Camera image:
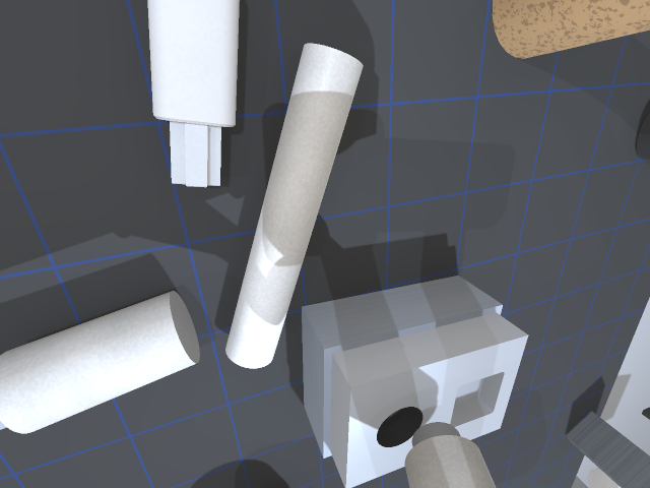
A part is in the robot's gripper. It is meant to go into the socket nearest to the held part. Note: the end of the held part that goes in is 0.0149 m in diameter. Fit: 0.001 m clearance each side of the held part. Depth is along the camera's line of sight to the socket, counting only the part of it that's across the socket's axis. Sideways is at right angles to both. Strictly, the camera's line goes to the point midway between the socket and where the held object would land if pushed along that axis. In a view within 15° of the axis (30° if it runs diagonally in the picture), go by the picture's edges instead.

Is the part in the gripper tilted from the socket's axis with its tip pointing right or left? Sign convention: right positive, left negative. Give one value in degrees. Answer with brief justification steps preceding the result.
Tip at (435, 437)
10 mm back along its center line: (445, 470)
If it were straight, that would be at (457, 468)
The difference has a component of 10.8 px left
At about 3.52 px/mm, that's 10.8 / 3.52 = 3.1 mm
Its back end leans asin(3.1 / 10) = 18° that way, so its tip points right
Answer: 18

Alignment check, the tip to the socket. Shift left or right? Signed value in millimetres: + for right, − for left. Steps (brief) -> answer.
Tip at (435, 437), socket at (400, 427)
Gap along the axis ≈ 6.4 mm
Pushed straight in, it lands at (422, 420)
Its miss has a component of 22.6 px right
Scale that way ≈ 3.11 px/mm
Offset = 22.6 / 3.11 = 7.3 mm
Answer: -7.3

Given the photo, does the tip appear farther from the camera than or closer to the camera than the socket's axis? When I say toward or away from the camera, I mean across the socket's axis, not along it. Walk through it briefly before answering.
Tip at (435, 437), socket at (400, 427)
Gap along the axis ≈ 6.4 mm
Pushed straight in, it lands at (422, 420)
Its miss has a component of 8.4 px farther from the camera
Scale that way ≈ 1.76 px/mm
Offset = 8.4 / 1.76 = 4.8 mm
Answer: farther
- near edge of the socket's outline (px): (390, 414)
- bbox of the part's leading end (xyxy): [412, 422, 458, 452]
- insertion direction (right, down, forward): [-0.35, -0.37, 0.86]
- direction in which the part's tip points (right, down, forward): [0.00, -0.41, 0.91]
